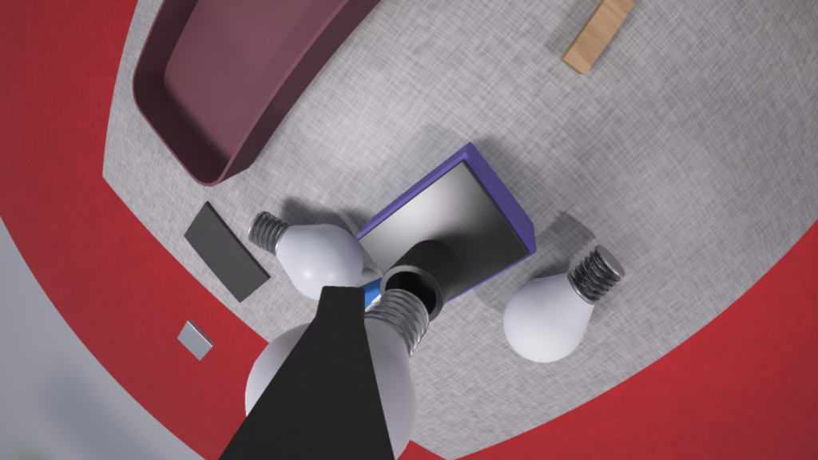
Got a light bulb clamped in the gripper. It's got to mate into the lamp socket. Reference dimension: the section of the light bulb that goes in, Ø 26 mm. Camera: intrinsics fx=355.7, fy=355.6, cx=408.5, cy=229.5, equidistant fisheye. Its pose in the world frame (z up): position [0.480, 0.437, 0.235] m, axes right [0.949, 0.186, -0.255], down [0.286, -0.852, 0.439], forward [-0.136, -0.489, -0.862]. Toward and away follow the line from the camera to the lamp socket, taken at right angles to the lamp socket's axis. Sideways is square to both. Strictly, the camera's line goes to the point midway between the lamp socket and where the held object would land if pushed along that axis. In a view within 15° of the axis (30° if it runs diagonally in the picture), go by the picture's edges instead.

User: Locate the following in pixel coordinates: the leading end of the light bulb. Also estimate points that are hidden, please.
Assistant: (402, 314)
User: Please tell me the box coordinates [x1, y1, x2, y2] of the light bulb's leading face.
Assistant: [377, 289, 427, 336]
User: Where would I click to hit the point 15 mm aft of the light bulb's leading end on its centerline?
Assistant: (387, 332)
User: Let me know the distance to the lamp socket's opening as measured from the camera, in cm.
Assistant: 17.3 cm
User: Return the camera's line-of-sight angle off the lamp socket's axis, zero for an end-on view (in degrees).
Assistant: 36
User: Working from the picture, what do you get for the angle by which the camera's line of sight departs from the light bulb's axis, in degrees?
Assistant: 39
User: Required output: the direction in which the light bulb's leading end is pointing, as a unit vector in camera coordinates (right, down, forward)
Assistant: [0.36, -0.30, 0.88]
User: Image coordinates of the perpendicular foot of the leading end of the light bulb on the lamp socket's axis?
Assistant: (392, 317)
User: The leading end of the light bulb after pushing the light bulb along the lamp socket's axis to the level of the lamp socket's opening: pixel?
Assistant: (418, 292)
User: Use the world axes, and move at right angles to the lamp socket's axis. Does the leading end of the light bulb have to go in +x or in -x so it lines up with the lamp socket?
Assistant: -x
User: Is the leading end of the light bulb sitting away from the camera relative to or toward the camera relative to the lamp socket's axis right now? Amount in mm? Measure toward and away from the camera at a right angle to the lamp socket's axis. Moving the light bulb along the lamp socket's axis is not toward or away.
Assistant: 5 mm toward
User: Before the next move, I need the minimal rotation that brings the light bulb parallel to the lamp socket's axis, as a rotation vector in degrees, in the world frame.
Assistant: [0, 0, 0]
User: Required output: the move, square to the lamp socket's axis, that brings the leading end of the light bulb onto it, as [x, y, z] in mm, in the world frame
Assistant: [-3.5, -3.9, -0.1]
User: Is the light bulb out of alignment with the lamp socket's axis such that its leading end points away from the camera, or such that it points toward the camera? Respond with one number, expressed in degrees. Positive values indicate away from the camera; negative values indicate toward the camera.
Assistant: 0
